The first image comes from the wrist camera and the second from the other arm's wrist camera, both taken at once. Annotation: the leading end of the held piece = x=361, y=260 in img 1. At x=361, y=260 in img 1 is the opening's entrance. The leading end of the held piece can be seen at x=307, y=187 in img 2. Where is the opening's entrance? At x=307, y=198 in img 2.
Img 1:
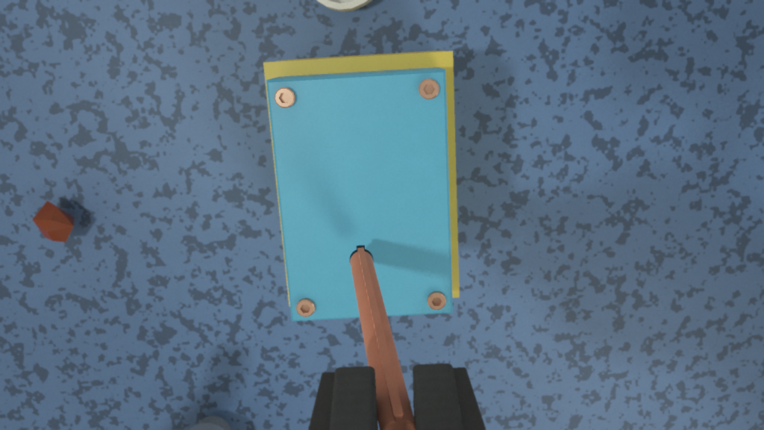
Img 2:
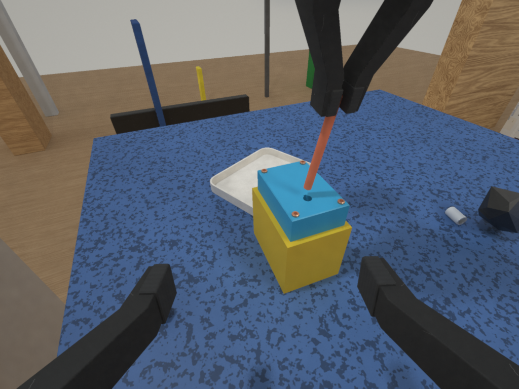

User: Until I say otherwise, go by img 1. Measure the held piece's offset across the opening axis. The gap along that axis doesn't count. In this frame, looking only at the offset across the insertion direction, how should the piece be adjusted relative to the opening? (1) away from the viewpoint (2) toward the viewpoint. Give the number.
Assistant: 1
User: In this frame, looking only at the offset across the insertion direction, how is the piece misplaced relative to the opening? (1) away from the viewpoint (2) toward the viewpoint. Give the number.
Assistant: 2
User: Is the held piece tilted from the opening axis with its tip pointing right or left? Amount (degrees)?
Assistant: Left, 7.6°
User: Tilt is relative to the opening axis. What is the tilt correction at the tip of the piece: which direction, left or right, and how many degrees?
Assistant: Right, 7.6°
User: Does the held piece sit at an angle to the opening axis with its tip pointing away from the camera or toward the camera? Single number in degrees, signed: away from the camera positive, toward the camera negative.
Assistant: -3.9
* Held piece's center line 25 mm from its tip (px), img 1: x=369, y=298
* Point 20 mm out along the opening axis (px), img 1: x=359, y=282
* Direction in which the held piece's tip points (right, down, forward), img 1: [-0.12, -0.34, 0.93]
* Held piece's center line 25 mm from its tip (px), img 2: x=315, y=164
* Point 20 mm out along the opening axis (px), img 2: x=309, y=179
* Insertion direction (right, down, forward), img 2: [0.01, 0.78, 0.63]
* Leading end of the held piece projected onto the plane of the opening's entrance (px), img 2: x=306, y=196
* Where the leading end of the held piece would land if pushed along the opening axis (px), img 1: x=362, y=251
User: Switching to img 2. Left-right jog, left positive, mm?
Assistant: -1 mm
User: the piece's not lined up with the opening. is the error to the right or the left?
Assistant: to the left
